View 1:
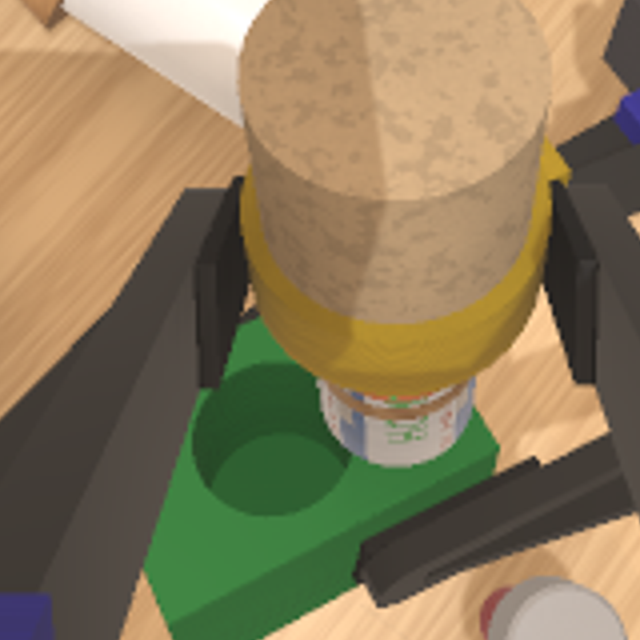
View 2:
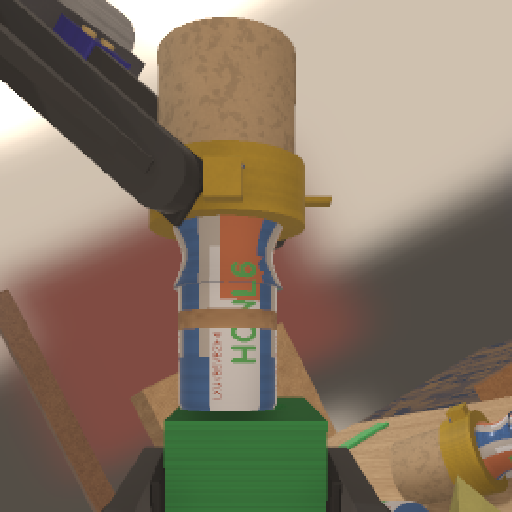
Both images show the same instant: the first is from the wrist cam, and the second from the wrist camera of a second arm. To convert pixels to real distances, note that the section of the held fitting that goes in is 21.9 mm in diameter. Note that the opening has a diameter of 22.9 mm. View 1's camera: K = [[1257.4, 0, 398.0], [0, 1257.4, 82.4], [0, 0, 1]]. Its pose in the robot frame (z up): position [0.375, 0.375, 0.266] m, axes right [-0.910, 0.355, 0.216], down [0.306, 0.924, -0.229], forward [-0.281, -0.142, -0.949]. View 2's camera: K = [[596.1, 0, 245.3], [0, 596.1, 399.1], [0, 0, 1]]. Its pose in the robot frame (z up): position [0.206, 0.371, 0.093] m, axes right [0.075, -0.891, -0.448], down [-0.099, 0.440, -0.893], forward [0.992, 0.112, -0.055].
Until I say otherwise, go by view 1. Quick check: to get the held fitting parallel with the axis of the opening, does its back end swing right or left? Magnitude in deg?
2° right
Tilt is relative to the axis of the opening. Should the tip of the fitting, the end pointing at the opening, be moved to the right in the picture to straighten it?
No
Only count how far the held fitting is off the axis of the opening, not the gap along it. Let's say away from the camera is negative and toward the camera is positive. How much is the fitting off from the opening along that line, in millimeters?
-5.1 mm
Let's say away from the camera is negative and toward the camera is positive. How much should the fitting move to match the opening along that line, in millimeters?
+5.1 mm
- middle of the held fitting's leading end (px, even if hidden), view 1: (397, 394)
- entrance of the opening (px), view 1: (273, 436)
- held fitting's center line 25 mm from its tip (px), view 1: (396, 314)
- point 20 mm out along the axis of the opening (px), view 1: (266, 373)
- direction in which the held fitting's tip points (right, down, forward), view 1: [0.00, 0.60, 0.80]
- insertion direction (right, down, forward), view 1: [-0.03, 0.62, 0.78]
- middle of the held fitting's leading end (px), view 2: (228, 407)
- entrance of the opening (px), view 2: (243, 406)
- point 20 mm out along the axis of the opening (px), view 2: (243, 327)
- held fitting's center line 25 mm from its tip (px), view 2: (227, 295)
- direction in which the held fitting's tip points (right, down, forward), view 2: [0.00, 1.00, 0.06]
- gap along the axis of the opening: 1.6 mm
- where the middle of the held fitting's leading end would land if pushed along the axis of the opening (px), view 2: (228, 415)
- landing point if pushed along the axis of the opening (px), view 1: (396, 398)
